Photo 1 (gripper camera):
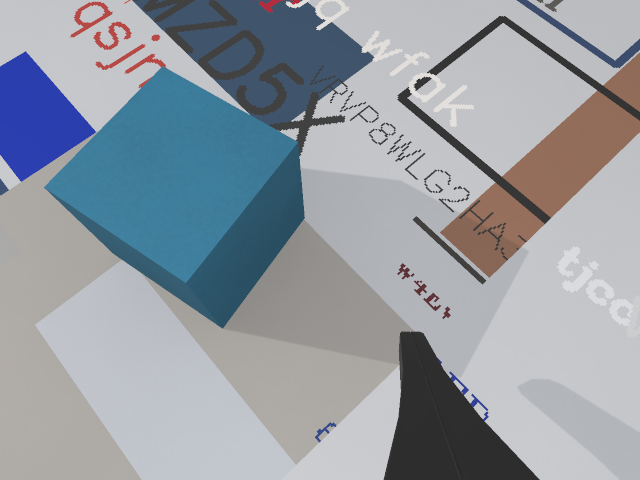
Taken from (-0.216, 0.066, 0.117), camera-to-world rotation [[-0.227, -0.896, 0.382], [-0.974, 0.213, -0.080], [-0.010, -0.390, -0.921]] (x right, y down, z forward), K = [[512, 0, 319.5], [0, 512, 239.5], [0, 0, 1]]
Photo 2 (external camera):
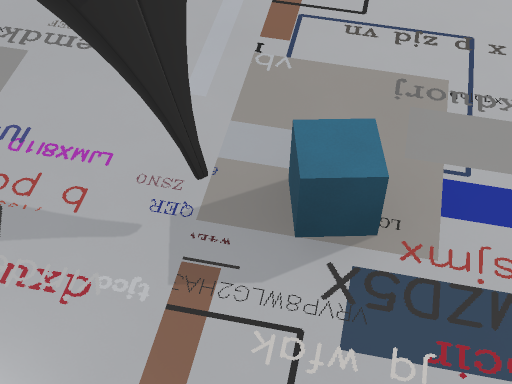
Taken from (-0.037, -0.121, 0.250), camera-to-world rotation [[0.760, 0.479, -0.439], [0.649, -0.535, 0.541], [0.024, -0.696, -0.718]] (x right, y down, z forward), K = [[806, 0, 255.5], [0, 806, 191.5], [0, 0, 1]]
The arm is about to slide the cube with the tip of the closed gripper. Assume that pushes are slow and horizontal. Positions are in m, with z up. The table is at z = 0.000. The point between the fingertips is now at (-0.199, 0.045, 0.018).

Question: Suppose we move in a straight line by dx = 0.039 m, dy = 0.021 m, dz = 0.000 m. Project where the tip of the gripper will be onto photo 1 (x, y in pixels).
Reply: (264, 188)

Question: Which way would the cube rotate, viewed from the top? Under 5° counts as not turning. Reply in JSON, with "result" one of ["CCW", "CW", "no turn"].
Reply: {"result": "CCW"}
